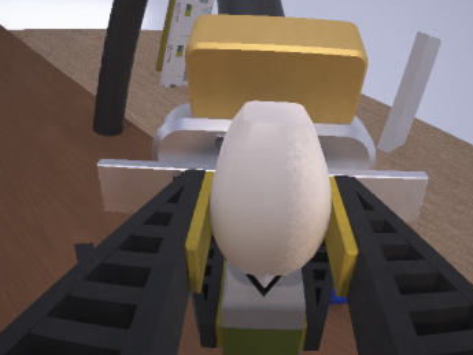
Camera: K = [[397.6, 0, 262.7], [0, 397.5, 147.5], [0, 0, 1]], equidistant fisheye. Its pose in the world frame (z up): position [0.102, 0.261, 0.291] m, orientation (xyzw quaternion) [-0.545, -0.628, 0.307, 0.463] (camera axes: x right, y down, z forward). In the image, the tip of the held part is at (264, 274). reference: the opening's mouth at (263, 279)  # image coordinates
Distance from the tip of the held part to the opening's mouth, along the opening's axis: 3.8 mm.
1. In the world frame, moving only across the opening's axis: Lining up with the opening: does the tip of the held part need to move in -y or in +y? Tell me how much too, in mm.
0.0 mm
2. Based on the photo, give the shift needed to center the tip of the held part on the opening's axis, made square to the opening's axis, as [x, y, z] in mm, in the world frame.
[-2.5, 0.0, 0.0]
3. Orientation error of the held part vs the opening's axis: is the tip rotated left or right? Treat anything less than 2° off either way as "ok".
ok
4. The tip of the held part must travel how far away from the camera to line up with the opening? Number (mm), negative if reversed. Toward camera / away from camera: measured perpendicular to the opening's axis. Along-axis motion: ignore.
+2.5
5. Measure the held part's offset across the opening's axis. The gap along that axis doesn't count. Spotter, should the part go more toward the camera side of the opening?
No
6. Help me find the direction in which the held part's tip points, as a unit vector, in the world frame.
[0.00, 0.20, -0.98]
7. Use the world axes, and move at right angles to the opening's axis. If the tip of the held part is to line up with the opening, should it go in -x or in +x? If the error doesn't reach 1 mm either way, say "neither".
-x
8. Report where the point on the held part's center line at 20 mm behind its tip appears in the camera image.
(269, 200)
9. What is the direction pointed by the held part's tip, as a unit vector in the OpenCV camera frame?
[-0.05, 0.91, 0.40]
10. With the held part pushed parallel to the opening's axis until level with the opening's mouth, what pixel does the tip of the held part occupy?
(263, 286)
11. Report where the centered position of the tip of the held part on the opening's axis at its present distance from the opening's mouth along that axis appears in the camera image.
(264, 267)
